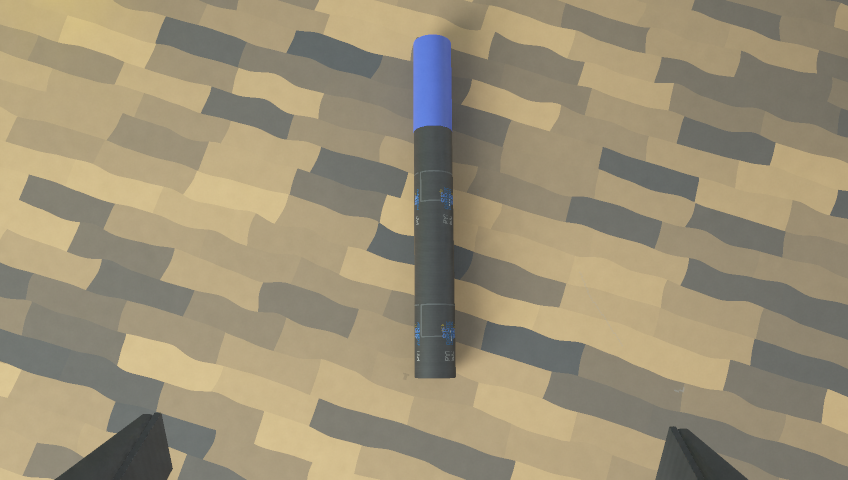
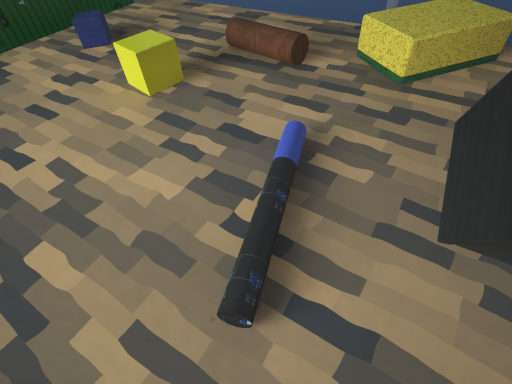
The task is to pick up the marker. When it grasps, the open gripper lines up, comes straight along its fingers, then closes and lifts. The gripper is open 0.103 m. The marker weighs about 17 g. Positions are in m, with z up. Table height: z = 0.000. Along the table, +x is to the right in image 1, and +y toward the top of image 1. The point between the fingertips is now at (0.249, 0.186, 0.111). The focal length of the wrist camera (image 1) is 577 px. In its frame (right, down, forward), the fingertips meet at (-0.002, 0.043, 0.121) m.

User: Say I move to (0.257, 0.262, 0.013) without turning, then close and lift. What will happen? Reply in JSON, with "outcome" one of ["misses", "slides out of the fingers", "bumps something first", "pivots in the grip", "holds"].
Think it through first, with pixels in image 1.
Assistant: Open fingertips: (306, 202) and (564, 210)
Their height above the table: 0.013 m
Way in: clear.
The fingers overlap it by 0.009 m from their tips.
Width at the pads: 0.015 m
Once gripped, the pads press on it about 5° from head-on.
Weight: about 17 g
Center of mass: (433, 201)
The pads can hold that.
Answer: {"outcome": "holds"}
